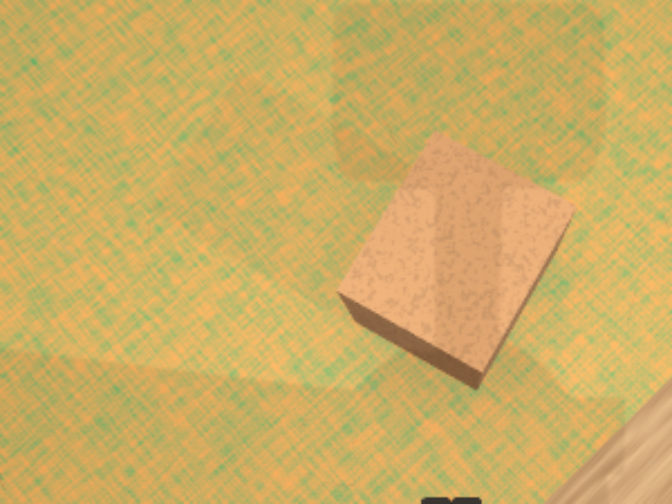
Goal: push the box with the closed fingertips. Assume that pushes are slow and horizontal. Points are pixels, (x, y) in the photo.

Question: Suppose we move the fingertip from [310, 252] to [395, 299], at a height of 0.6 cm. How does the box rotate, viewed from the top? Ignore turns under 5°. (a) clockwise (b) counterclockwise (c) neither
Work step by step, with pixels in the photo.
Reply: In the photo, it goes mostly right.
The center of mass is at [457, 268]. Projected to the push's height, it's at [456, 282].
The push's line passes below the center of mass.
Pushing right, below the center of mass, turns it counterclockwise.
Answer: b
